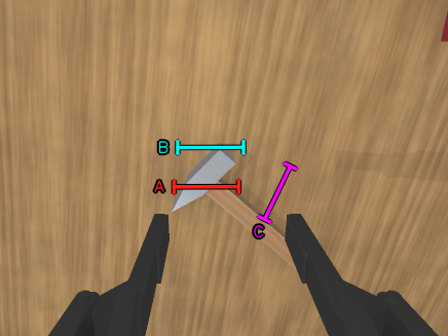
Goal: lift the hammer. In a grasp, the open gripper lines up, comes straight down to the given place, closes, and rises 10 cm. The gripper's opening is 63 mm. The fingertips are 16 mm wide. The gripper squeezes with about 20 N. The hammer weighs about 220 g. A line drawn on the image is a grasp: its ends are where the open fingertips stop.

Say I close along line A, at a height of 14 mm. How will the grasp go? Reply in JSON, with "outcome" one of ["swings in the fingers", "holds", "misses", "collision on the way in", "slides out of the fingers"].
{"outcome": "holds"}
